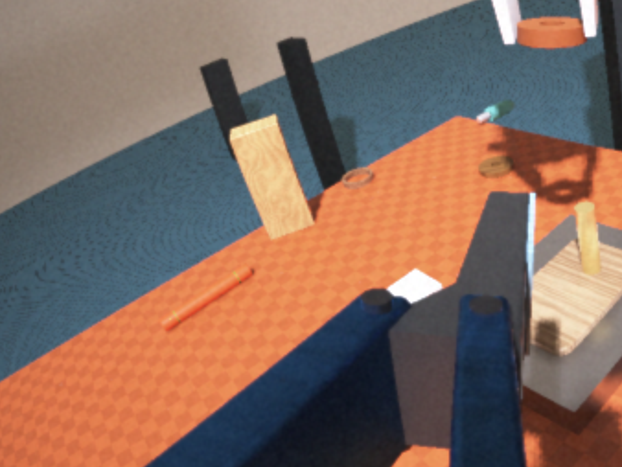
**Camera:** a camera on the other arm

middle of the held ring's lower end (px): (552, 40)
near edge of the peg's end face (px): (585, 213)
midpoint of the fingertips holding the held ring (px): (552, 31)
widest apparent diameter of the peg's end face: 20 px
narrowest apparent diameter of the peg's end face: 11 px
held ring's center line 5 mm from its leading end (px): (552, 29)
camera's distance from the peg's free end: 26.9 cm
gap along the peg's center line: 85.8 mm
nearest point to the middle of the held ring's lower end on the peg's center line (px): (563, 42)
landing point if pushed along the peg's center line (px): (574, 203)
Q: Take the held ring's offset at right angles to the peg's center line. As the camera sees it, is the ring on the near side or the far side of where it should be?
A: the far side
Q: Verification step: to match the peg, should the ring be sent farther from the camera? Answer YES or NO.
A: NO
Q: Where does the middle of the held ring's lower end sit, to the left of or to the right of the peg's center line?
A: left
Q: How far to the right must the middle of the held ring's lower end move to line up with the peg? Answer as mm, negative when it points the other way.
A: 4.5
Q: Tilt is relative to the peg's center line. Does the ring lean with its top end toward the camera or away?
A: away
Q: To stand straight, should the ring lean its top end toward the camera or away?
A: toward
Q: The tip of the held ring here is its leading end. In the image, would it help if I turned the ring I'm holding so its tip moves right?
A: Yes
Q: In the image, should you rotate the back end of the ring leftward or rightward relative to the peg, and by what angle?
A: Leftward, 6.9°
